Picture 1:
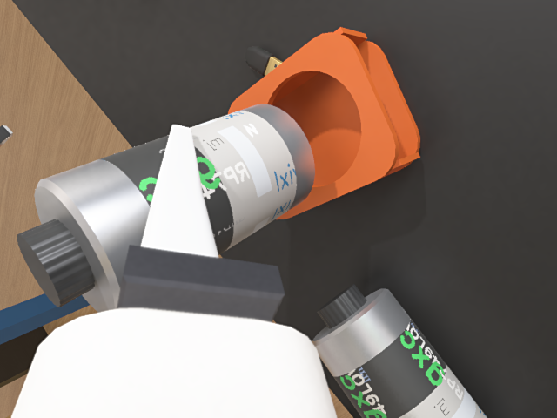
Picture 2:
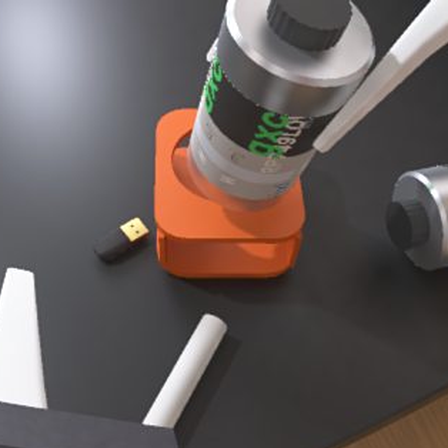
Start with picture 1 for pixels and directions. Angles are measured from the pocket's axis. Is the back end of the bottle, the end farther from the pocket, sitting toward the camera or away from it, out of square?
Away from it
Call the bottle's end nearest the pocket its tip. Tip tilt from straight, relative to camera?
9° toward the camera.
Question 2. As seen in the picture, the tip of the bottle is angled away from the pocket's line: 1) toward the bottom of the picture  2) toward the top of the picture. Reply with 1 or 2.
2
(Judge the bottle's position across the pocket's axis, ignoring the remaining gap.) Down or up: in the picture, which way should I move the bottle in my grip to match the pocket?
up
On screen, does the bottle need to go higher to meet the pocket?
Yes
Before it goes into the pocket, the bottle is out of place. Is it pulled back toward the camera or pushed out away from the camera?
Pushed out
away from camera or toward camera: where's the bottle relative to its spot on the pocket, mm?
away from camera, 14 mm
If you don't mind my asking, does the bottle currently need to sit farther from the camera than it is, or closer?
closer
